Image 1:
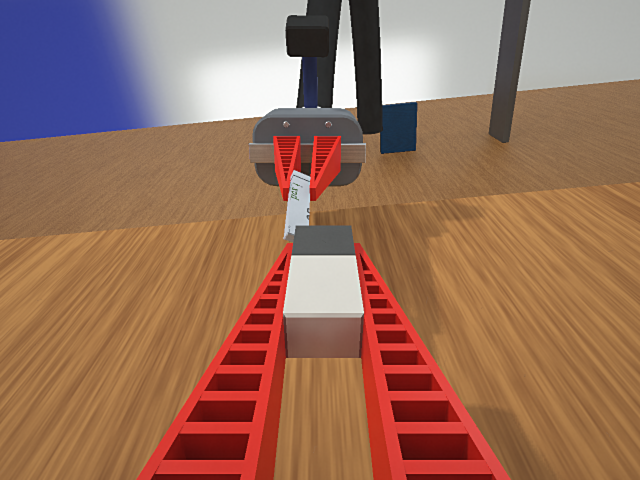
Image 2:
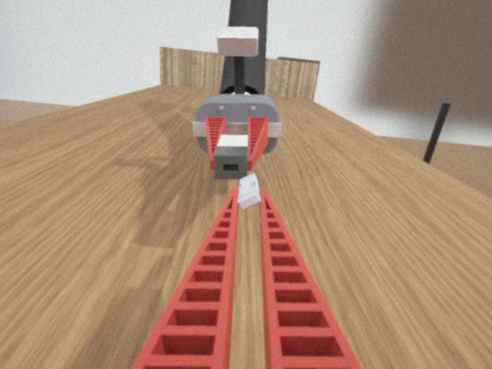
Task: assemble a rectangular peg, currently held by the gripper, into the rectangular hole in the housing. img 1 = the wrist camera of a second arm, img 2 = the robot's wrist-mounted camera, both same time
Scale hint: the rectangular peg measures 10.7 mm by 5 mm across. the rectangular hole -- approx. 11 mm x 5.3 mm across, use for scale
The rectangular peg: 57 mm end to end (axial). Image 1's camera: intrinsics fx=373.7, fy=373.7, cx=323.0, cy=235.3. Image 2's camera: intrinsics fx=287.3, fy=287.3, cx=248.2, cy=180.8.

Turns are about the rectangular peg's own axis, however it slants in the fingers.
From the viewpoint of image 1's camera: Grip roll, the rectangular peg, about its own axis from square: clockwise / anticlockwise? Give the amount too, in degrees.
26° clockwise

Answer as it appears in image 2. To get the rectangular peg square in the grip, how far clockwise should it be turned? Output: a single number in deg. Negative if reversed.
26

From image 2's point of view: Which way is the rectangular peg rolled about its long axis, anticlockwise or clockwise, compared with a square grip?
Anticlockwise
